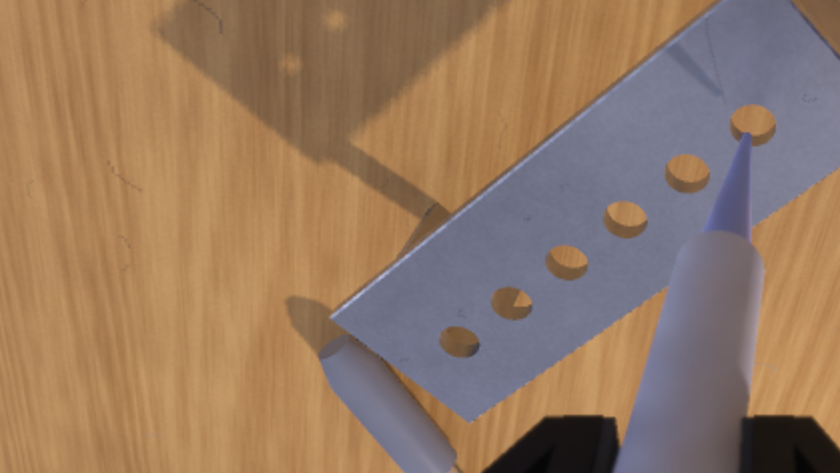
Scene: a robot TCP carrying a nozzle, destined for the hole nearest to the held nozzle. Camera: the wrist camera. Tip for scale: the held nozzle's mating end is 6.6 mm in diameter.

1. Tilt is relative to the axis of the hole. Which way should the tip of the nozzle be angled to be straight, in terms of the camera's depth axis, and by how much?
Toward the camera, 6°
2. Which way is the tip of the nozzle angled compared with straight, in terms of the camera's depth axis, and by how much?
Away from the camera, 6°
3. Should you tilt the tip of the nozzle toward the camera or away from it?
toward
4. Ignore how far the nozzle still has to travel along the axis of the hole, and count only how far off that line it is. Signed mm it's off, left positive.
0.6 mm
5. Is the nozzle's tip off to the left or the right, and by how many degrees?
The right, 2°
